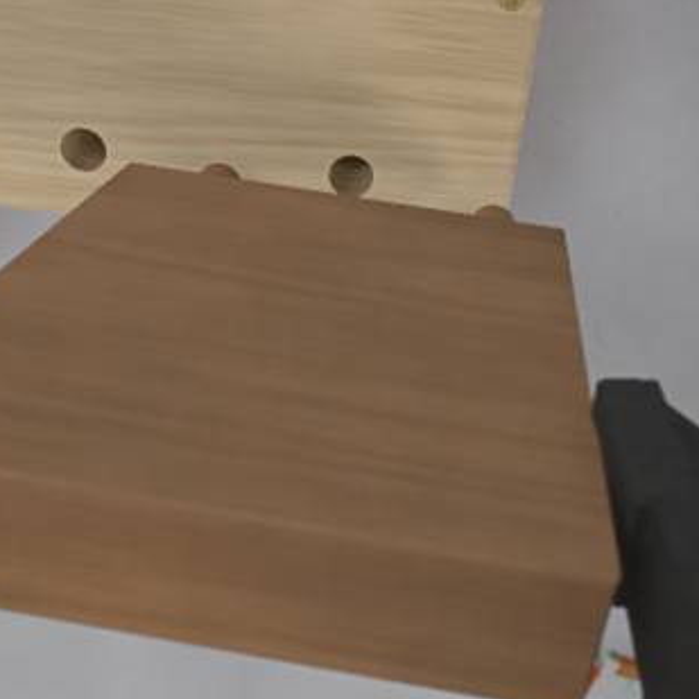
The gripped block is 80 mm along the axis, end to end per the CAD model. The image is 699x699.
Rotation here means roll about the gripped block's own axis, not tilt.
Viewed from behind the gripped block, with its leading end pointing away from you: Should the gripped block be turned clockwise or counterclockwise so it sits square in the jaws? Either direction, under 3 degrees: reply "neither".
counterclockwise

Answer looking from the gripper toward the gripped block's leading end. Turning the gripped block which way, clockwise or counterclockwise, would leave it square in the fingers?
counterclockwise

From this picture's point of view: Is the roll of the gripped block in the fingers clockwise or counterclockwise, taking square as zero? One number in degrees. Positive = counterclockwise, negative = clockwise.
-6
